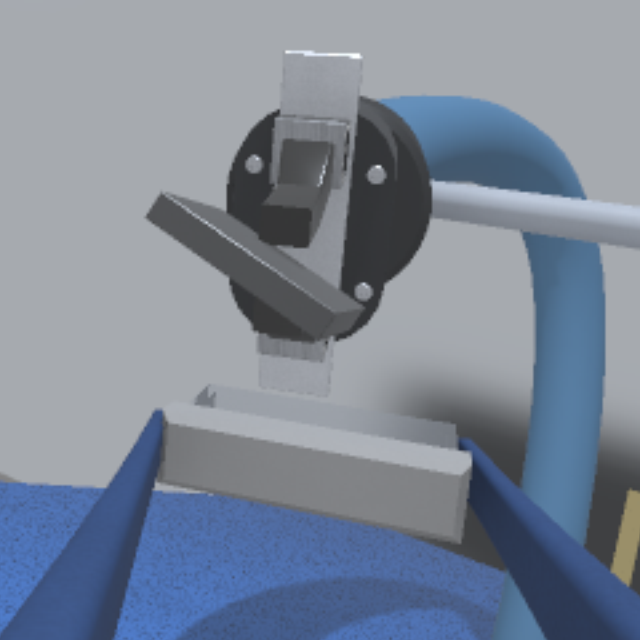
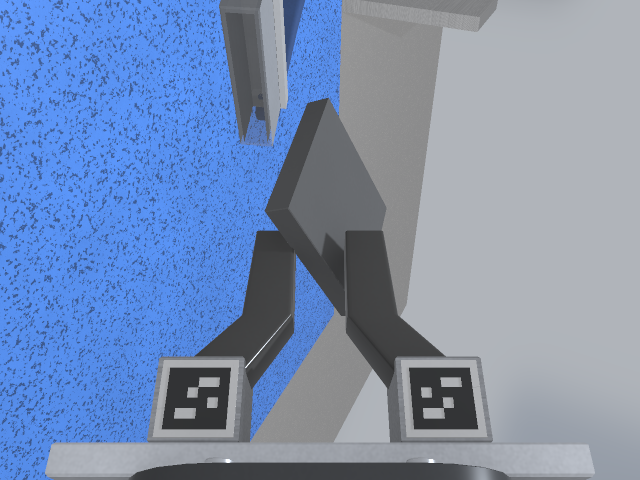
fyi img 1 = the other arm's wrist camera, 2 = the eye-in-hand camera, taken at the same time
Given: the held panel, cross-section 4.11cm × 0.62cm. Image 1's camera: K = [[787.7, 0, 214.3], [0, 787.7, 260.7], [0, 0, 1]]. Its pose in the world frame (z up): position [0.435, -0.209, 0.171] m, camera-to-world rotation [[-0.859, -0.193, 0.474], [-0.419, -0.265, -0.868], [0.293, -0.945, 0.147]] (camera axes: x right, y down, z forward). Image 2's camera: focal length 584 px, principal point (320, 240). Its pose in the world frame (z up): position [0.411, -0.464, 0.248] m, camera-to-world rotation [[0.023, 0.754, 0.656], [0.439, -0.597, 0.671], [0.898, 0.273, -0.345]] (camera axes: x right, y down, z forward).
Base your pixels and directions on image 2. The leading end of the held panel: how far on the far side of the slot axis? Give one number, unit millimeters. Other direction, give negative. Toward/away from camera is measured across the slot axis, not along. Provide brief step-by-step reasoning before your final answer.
Image 2: leading end at (350, 158), slot at (248, 85)
Image 1: leading end at (236, 263), slot at (325, 427)
Let g be the gap along the axis, d the offset away from image 2's camera, and s the offset to the right in image 2
s ≈ 29.6 mm
In image 2 it looks 11.1 mm out along the axis: 0.68 g + 0.73 d - 0.1 s = 11.1
In image 1 it looks -26.3 mm across the axis (right is positive): -0.92 d - 0.4 s = -26.3
Solving: g = 3.8 mm, d = 15.7 mm
Answer: 15.7
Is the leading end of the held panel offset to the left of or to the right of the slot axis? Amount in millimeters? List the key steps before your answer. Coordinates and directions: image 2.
Leading end at (350, 158), slot at (248, 85)
Gap along the axis ≈ 3.9 mm
Pushed straight in, it lands at (351, 148)
Its miss has a component of 111.0 px right
Scale that way ≈ 3.75 px/mm
Offset = 111.0 / 3.75 = 29.6 mm
Answer: right, 29.6 mm
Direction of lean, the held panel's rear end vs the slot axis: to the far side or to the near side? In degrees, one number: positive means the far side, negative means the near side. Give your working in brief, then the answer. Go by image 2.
If it were straight, the held panel would be seen about 48° from end-on
It's seen about 45° from end-on
Its rear end leans 48 - 45 = 3° to the near side, so its leading end points to the far side
Answer: -3
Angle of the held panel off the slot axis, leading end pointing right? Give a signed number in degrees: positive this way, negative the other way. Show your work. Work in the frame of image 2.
Leading end at (350, 158)
30 mm back along its center line: (325, 241)
If it were straight, that would be at (341, 248)
The difference has a component of 17.5 px left
At about 4.05 px/mm, that's 17.5 / 4.05 = 4.3 mm
Its rear end leans asin(4.3 / 30) = 8° that way, so its leading end points right
Answer: 8
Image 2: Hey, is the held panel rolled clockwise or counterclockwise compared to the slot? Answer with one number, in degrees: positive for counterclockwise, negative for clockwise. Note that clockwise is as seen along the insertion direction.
27
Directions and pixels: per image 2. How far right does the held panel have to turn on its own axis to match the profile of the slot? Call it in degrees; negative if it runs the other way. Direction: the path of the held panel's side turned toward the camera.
27
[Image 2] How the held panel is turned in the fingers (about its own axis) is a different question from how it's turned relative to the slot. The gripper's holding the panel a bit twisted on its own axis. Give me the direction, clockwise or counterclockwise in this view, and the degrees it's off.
Counterclockwise, 26°
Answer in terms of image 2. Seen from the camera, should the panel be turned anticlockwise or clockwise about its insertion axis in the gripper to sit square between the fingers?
Clockwise
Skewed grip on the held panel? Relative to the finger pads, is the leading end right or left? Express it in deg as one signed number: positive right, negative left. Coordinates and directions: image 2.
14
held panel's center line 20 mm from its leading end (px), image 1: (263, 265)
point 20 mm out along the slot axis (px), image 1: (338, 396)
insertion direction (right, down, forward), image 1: [-0.27, 0.12, -0.96]
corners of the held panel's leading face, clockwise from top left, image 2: (307, 102), (328, 97), (386, 207), (367, 210)
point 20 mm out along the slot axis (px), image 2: (234, 142)
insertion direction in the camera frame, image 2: [0.10, -0.82, 0.56]
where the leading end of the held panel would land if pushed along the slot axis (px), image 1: (231, 266)
